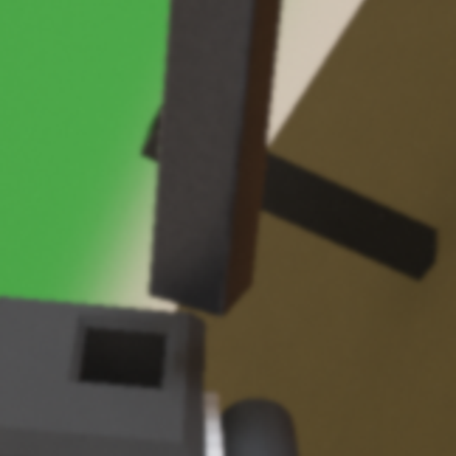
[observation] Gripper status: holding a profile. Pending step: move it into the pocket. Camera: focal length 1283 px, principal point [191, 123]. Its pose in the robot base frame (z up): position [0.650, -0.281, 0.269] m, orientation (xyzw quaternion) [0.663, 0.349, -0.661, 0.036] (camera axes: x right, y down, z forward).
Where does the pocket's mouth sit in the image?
[124, 350]
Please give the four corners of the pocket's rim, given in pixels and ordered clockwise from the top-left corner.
[86, 319], [167, 326], [163, 383], [78, 375]
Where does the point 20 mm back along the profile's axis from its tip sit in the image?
[214, 135]
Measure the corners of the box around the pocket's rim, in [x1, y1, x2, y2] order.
[78, 319, 167, 383]
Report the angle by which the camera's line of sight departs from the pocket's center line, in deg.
48.4
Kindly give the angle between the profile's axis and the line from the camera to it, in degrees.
61.4
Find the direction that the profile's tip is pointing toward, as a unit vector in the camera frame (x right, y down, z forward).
[-0.08, 0.93, 0.36]
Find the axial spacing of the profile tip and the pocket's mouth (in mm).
10.7
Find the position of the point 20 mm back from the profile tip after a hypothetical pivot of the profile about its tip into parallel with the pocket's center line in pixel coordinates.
[216, 149]
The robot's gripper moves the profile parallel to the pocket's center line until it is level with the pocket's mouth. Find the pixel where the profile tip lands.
[193, 356]
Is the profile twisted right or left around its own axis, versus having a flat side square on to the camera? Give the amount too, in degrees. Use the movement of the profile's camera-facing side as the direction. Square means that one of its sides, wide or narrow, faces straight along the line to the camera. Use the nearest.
21.1° left
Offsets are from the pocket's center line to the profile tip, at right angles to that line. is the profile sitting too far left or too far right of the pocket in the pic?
too far right
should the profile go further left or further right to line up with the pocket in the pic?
further left
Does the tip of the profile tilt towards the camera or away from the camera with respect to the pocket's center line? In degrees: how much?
10.0° towards
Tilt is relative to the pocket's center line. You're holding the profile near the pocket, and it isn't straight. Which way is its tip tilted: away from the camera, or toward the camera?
toward
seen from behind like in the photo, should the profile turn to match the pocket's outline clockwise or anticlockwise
anticlockwise
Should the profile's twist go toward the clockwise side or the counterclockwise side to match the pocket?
counterclockwise
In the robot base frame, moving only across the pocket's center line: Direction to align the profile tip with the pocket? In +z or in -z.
+z
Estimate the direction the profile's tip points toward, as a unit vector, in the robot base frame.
[0.17, -0.92, -0.36]
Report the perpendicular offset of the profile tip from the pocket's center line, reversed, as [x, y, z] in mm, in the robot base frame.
[0.8, -2.9, 8.1]
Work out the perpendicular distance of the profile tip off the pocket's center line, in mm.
8.6
